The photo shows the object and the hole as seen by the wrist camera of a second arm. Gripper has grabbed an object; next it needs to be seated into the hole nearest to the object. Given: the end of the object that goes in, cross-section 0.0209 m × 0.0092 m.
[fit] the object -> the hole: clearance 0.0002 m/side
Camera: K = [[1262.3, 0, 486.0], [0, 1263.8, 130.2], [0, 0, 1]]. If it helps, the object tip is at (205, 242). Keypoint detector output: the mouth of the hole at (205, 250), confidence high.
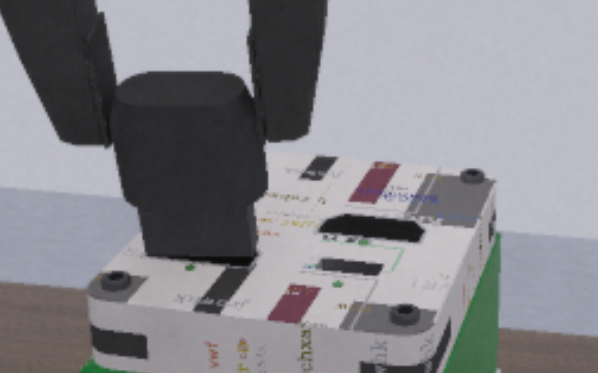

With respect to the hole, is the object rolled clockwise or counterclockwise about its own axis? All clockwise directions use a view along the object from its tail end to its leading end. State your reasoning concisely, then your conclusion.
Across its leading end, its midline runs from (152, 241) to (257, 243)
Matched to the hole, that would run from (154, 236) to (255, 247)
So it's rolled about 9° counterclockwise
So: counterclockwise

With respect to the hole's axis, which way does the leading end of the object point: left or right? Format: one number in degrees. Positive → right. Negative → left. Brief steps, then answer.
Leading end at (205, 242)
30 mm back along its center line: (184, 111)
If it were straight, that would be at (195, 98)
The difference has a component of 12.4 px left
At about 5.54 px/mm, that's 12.4 / 5.54 = 2.2 mm
Its tail end leans asin(2.2 / 30) = 4° that way, so its leading end points right
So: 4

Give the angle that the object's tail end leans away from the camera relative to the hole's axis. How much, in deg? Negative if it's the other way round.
-10

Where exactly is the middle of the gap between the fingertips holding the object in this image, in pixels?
(190, 130)

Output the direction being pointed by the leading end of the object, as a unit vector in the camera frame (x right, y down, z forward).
[0.01, 0.85, 0.53]

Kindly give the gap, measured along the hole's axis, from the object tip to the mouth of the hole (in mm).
1.8 mm

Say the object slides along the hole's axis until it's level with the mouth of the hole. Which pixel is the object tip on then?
(205, 250)

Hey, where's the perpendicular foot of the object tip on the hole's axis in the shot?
(205, 242)
